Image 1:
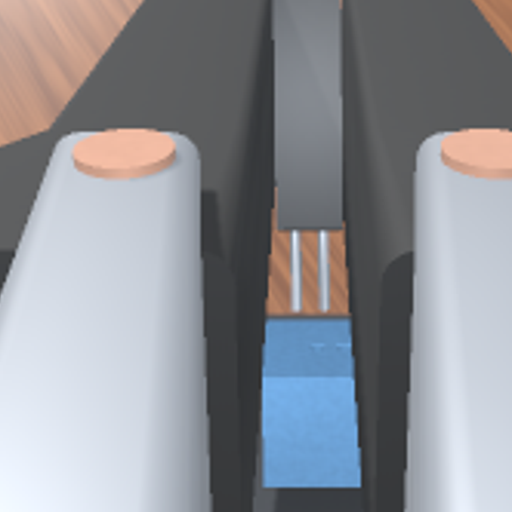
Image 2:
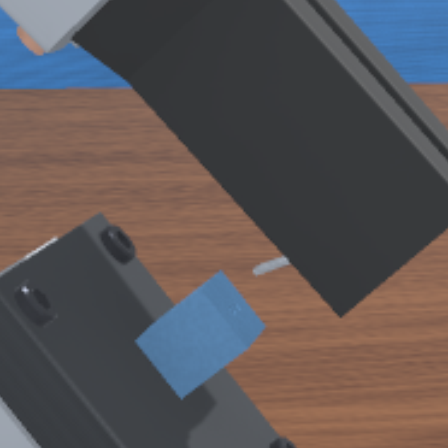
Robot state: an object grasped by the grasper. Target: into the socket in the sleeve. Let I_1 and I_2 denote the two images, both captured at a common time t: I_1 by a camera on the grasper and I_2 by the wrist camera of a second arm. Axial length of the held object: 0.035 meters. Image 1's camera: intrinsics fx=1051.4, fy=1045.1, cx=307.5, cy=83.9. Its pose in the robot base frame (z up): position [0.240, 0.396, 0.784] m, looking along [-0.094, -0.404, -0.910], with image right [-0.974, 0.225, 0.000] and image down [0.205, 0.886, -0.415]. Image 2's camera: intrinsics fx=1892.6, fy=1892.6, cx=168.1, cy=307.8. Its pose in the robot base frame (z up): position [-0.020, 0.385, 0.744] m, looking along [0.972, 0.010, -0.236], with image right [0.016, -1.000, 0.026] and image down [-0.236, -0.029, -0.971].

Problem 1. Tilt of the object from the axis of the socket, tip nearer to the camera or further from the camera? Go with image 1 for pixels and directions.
Nearer
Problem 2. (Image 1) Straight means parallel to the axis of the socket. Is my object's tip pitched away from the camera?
No.
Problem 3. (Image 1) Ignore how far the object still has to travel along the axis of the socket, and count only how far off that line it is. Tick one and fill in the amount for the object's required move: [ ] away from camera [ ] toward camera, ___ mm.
Away from camera, 2 mm
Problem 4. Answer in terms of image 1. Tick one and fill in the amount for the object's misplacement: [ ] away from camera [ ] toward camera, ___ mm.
Toward camera, 2 mm
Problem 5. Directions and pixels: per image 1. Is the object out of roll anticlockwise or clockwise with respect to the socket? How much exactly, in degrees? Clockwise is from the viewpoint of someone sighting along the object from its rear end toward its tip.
0°
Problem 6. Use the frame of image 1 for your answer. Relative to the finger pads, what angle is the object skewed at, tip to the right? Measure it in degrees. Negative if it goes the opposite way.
+1
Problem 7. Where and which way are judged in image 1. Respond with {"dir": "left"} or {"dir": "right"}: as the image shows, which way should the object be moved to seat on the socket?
{"dir": "right"}
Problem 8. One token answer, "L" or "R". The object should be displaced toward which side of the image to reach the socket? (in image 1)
R
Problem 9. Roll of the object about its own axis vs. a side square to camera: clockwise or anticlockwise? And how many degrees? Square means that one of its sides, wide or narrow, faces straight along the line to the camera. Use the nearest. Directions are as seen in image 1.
Unclear from this view: probably between 19° clockwise and 18° anticlockwise. A closer look or another angle would help.
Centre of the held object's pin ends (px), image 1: (310, 309)
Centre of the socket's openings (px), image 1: (331, 347)
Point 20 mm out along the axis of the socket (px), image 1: (332, 151)
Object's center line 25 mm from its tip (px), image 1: (307, 39)
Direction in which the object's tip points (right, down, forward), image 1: [0.01, 1.00, -0.01]
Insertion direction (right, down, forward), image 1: [0.00, 0.96, 0.29]
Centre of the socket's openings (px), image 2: (234, 308)
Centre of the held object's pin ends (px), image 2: (256, 270)
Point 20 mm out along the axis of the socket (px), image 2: (347, 221)
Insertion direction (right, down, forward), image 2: [-0.74, 0.58, 0.33]
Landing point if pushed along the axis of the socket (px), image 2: (227, 293)
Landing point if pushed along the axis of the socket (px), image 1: (310, 359)
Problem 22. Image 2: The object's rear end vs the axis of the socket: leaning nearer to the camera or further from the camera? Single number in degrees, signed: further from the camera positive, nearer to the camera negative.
+2
